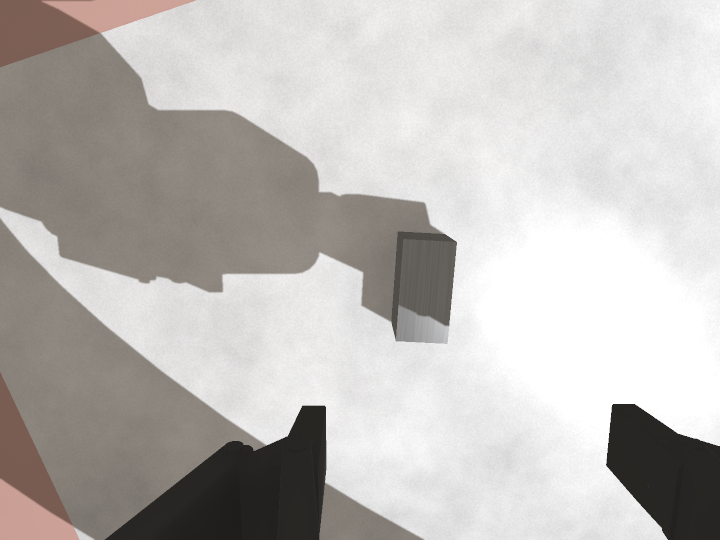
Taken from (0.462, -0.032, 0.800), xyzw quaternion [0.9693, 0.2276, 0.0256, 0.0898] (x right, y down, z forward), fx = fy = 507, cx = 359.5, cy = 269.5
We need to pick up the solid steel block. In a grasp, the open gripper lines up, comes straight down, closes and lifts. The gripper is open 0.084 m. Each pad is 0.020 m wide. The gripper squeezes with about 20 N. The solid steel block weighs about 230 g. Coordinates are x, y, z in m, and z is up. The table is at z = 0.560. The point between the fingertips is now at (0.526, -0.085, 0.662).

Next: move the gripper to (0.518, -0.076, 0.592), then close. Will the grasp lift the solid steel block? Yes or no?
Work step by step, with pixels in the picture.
Open fingertips: (328, 327) and (524, 327)
Their height above the table: 0.032 m
Way in: clear.
Between the pads: nothing. They close 0.003 m short of it.
Answer: No
